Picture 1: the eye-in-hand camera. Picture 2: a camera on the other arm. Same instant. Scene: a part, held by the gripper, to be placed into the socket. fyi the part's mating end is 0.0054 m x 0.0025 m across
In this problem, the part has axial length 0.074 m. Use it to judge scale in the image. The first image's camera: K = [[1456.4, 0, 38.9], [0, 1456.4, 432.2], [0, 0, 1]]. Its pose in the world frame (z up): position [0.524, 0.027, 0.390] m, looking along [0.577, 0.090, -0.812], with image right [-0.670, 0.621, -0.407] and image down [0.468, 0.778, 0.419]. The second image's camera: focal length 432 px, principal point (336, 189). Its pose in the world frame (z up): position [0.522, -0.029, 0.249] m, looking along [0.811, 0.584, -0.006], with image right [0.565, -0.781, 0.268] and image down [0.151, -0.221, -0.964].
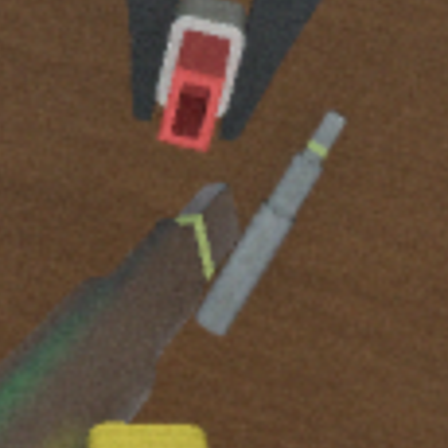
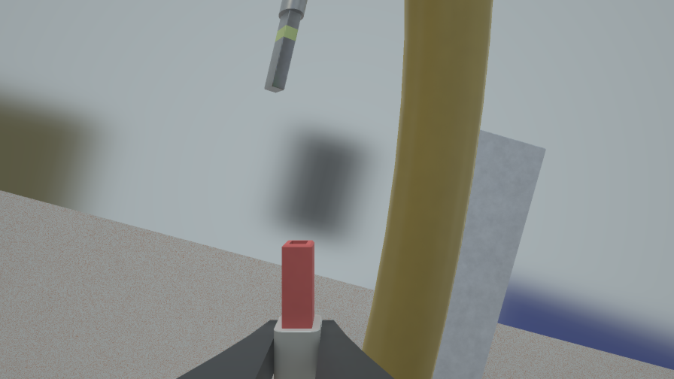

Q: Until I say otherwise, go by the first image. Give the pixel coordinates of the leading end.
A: (222, 210)
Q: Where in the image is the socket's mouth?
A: (190, 111)
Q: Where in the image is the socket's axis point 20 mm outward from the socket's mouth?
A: (177, 177)
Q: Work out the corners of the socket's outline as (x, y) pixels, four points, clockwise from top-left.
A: (182, 81), (211, 88), (198, 140), (170, 133)
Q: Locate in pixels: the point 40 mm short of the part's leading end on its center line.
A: (72, 389)
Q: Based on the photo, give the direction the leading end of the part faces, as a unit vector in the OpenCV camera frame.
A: [0.37, -0.44, 0.82]
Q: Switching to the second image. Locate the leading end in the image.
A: (273, 89)
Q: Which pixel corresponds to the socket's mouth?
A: (298, 242)
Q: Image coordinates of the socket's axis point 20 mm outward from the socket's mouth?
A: (298, 141)
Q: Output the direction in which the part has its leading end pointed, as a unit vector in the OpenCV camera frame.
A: [-0.23, 0.97, 0.00]
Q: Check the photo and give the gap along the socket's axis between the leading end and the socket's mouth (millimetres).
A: 30.0 mm
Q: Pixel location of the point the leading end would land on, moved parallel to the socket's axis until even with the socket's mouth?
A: (273, 243)
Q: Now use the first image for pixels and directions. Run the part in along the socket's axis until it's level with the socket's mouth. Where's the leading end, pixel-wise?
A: (236, 106)
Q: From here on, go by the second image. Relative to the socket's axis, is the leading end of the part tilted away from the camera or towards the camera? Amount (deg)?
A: away, 2°
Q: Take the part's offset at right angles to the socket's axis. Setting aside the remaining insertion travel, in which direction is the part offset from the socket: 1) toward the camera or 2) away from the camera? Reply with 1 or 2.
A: 1
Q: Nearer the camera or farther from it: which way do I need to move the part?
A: Farther from it.
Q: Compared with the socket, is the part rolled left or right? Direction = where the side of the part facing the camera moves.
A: right
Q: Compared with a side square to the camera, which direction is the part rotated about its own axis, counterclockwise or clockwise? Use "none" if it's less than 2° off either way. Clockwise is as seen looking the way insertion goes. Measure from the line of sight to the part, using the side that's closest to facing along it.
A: counterclockwise
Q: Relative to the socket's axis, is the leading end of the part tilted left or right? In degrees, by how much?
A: left, 13°
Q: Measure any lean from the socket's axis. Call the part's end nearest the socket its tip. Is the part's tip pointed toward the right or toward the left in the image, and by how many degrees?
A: Toward the left, 13°
